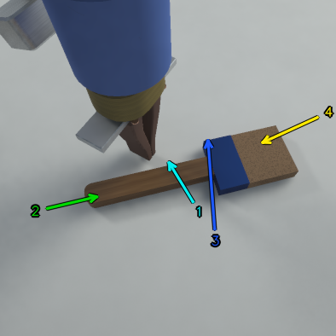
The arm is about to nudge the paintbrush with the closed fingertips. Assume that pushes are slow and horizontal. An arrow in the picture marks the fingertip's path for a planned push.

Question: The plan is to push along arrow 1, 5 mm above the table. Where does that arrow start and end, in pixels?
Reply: From (193, 202) to (169, 162)

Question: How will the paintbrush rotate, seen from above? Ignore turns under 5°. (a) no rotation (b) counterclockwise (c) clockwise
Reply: c
